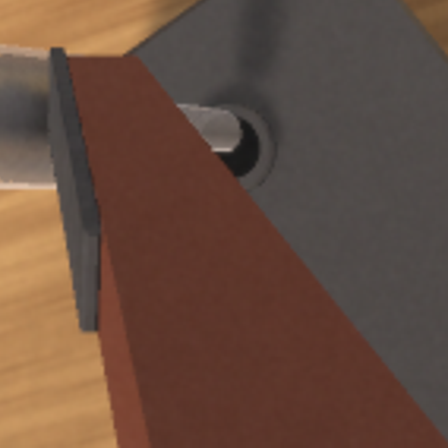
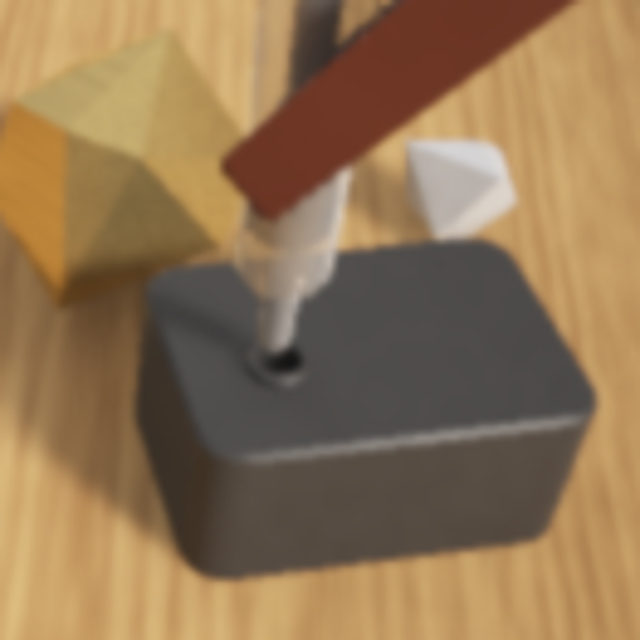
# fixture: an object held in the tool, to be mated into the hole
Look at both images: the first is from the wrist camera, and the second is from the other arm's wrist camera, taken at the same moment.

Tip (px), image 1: (223, 130)
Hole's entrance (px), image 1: (229, 146)
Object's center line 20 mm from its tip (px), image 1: (122, 124)
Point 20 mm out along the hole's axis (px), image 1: (198, 131)
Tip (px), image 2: (273, 338)
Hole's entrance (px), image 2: (279, 358)
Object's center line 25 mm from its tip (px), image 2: (286, 245)
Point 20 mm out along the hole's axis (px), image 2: (299, 248)
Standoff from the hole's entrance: 3.5 mm
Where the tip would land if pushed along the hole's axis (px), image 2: (270, 356)
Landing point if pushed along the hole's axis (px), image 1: (228, 133)
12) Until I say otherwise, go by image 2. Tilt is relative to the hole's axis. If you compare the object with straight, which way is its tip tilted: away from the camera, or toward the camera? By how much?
Away from the camera, 20.5 degrees
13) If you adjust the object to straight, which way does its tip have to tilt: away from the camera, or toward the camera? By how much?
Toward the camera, 20.5 degrees
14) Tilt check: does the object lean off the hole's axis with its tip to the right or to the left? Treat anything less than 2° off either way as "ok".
ok
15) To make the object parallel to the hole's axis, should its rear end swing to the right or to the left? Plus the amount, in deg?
Right, 1.1°
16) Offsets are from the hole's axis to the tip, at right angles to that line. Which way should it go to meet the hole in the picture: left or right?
Right
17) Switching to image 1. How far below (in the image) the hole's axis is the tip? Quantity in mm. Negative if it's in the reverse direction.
-1.3
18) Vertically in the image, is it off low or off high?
High
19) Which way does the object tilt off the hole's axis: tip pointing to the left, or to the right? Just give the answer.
Right
